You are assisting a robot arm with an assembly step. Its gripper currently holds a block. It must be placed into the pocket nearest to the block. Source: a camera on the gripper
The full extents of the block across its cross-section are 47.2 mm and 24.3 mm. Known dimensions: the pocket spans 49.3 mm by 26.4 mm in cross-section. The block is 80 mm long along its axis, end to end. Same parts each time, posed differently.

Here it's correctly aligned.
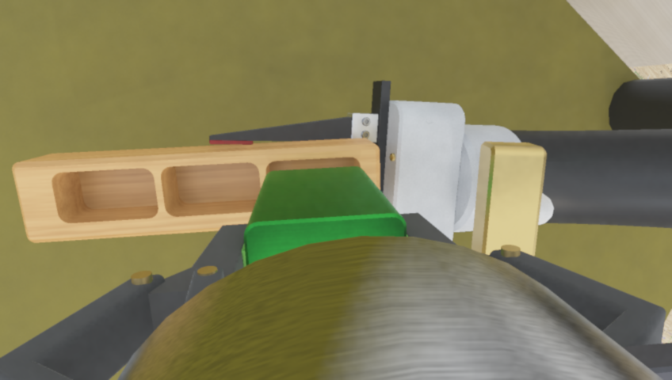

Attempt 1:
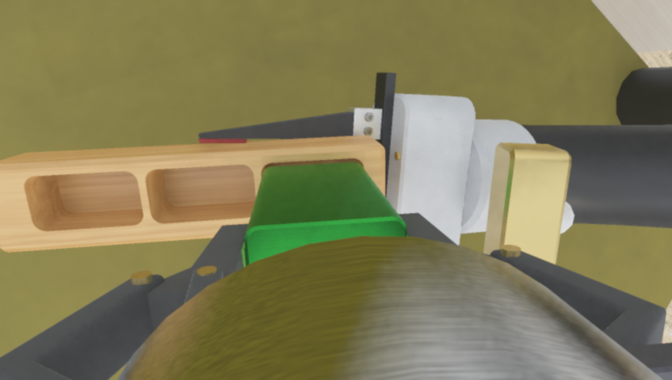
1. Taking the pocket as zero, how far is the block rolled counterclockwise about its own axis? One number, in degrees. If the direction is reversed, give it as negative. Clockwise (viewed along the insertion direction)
0
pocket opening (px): (314, 187)
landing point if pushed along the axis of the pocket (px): (313, 187)
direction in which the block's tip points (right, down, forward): [-0.10, -0.27, 0.96]

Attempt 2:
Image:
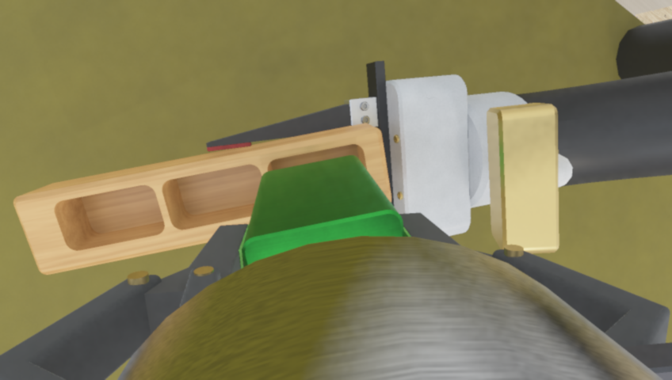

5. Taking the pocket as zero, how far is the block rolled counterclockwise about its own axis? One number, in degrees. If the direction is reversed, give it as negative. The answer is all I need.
0
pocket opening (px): (319, 177)
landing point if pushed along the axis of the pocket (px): (313, 181)
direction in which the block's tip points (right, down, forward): [-0.10, -0.28, 0.95]

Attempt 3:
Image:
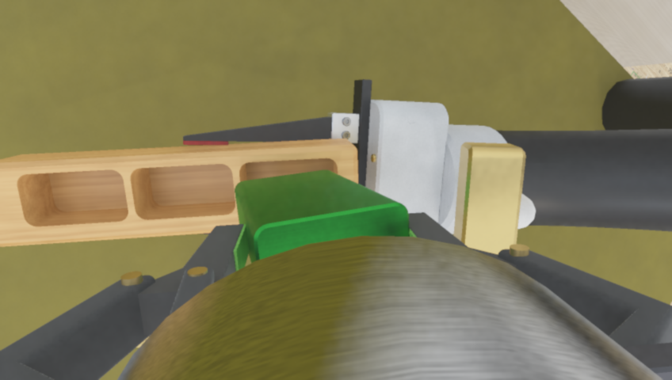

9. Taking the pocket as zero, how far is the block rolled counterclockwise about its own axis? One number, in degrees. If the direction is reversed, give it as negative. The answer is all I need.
3
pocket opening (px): (289, 185)
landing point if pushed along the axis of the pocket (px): (288, 192)
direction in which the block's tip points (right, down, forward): [-0.29, -0.17, 0.94]

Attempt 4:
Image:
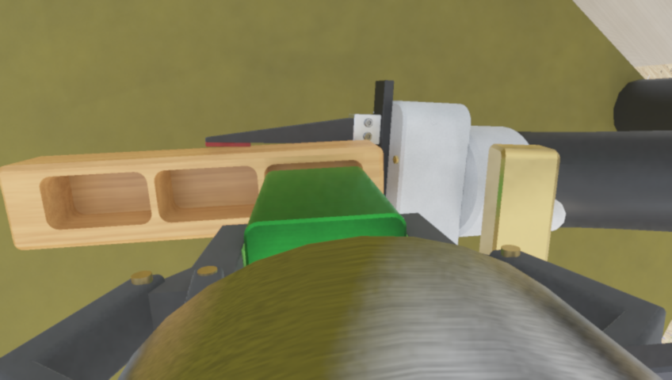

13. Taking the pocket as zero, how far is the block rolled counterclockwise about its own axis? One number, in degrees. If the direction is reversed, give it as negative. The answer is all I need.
0
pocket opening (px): (315, 188)
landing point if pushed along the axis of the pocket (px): (315, 188)
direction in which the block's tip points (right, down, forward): [-0.09, -0.23, 0.97]

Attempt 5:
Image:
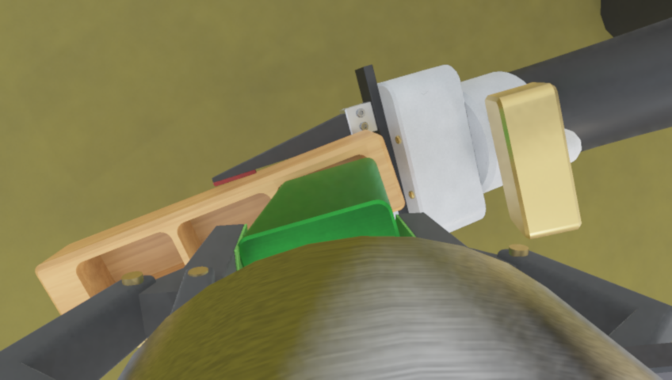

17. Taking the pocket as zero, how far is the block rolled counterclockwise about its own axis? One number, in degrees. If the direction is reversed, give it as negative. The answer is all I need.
-3
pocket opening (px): (329, 193)
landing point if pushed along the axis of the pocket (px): (330, 188)
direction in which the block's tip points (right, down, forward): [0.04, -0.23, 0.97]

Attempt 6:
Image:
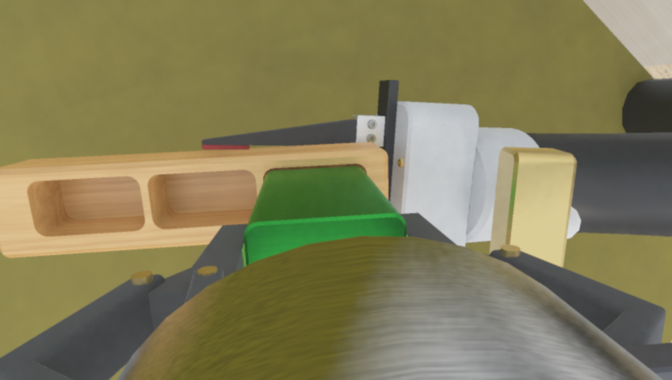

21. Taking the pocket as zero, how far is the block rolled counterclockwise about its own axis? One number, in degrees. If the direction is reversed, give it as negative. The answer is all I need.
0
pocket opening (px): (316, 193)
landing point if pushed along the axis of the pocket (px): (315, 192)
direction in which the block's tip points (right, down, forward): [-0.09, -0.23, 0.97]

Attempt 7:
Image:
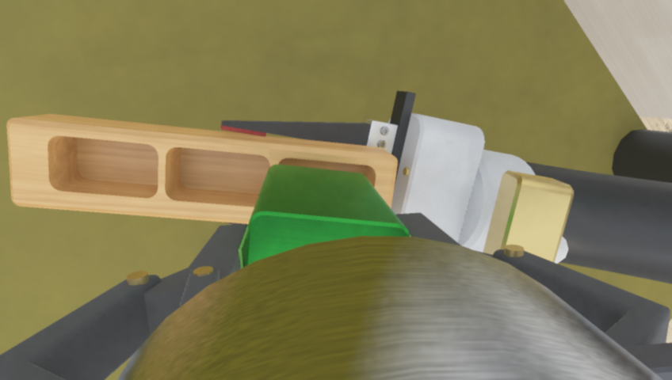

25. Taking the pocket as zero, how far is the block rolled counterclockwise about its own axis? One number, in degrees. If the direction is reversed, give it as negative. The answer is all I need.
-1
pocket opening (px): (325, 187)
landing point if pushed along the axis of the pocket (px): (315, 188)
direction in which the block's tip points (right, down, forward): [-0.09, -0.23, 0.97]
